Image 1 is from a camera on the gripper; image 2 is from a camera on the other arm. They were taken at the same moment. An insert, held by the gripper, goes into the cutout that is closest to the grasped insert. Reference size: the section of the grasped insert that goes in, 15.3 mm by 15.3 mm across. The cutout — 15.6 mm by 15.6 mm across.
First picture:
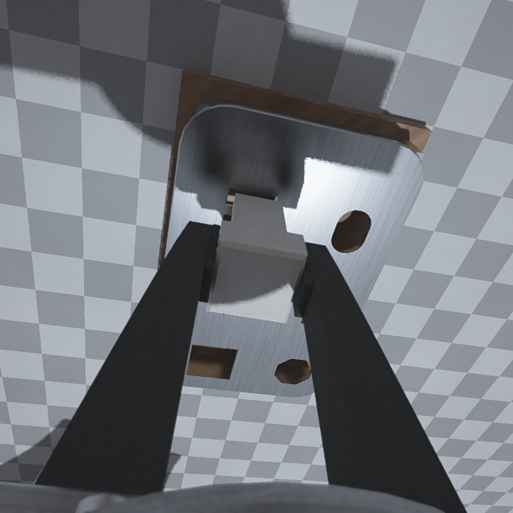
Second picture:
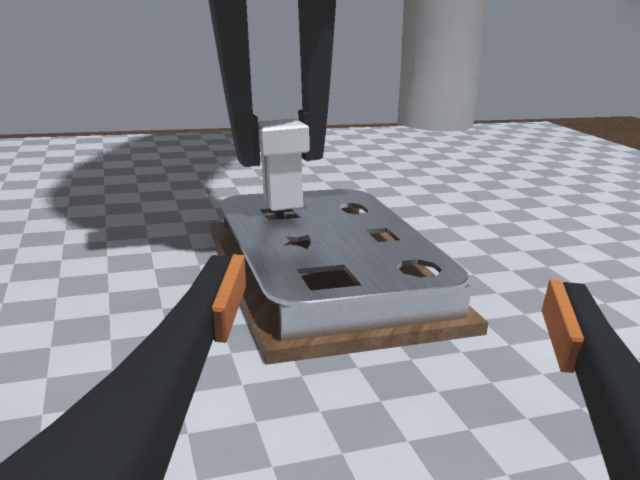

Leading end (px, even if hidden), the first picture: (254, 217)
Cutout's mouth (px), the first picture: (248, 213)
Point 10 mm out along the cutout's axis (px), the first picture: (249, 228)
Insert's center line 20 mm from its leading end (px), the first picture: (254, 248)
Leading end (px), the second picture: (283, 205)
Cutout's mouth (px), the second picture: (280, 213)
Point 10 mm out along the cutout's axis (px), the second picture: (280, 193)
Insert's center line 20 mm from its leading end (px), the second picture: (281, 164)
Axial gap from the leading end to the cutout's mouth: 3.7 mm
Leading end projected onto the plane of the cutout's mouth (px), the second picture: (283, 212)
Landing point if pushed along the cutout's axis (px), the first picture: (253, 212)
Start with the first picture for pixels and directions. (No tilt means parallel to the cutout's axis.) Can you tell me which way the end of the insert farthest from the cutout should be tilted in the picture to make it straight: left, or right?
Right
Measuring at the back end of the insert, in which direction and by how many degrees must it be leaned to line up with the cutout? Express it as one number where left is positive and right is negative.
-2°
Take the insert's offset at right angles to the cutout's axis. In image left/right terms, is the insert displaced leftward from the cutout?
No
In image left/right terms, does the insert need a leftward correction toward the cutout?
Yes
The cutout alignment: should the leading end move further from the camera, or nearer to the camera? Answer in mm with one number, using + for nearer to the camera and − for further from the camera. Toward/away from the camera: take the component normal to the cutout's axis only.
-0.3
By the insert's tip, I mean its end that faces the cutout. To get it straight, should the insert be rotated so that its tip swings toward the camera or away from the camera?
Toward the camera
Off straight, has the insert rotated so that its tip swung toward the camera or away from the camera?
Away from the camera
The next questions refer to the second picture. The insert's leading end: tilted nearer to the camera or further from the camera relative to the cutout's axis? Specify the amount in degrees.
2° nearer
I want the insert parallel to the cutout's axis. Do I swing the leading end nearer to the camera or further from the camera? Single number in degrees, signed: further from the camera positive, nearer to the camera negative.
2
